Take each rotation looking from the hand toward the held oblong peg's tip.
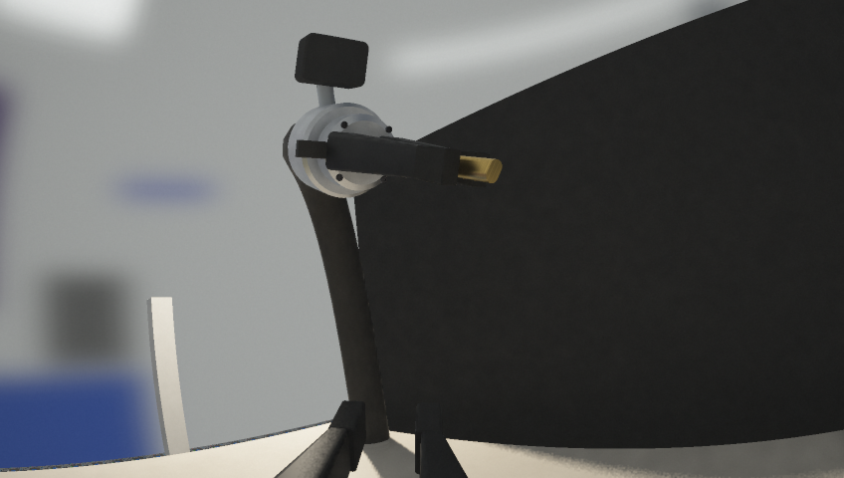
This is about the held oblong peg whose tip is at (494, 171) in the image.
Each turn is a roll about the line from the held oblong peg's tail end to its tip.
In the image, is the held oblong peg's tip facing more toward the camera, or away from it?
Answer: Toward
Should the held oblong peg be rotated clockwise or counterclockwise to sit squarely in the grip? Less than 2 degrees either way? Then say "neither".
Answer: Clockwise
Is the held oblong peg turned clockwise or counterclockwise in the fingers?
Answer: Counterclockwise
